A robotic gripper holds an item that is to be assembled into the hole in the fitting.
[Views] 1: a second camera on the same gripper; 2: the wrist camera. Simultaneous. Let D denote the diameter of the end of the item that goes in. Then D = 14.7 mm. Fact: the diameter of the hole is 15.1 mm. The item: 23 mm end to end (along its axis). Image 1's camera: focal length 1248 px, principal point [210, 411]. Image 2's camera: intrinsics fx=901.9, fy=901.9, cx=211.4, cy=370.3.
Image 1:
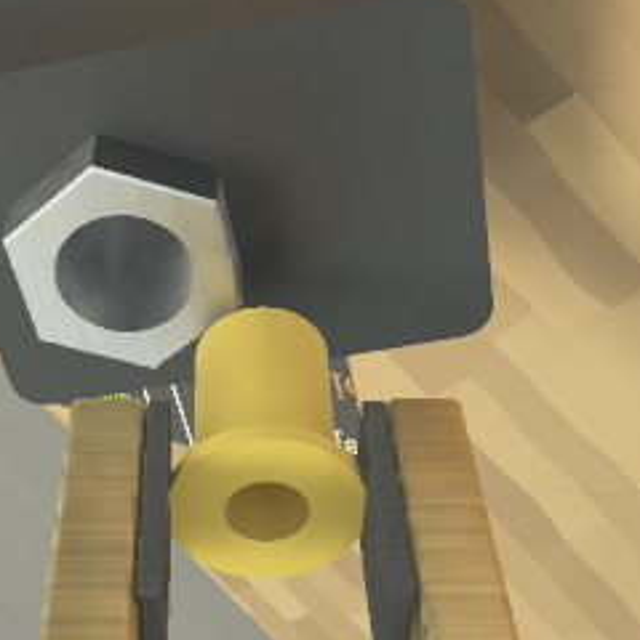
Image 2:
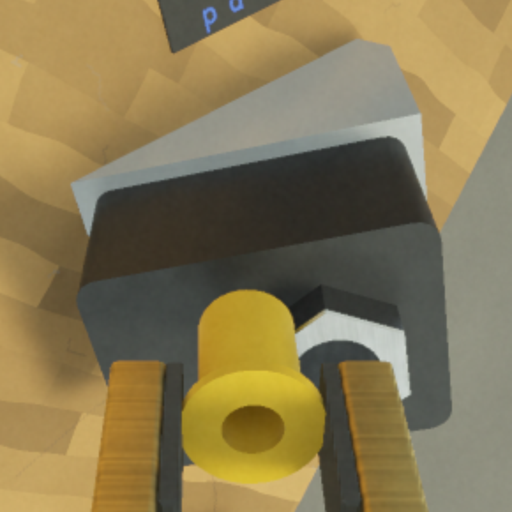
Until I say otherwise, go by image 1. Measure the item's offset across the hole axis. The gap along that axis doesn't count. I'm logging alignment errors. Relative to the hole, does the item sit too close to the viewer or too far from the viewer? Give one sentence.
It sits too far from the viewer.
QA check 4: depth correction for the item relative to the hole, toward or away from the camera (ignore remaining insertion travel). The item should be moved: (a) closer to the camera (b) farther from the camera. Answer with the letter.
a
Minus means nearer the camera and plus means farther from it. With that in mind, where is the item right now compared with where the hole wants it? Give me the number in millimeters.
+9.9 mm
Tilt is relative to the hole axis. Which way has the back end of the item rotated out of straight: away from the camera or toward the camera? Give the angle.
Away from the camera, 2°
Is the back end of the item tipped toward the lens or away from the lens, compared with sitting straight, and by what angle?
Away from the lens, 2°
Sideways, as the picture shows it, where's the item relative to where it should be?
Too far right
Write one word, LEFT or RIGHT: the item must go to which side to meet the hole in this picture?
LEFT
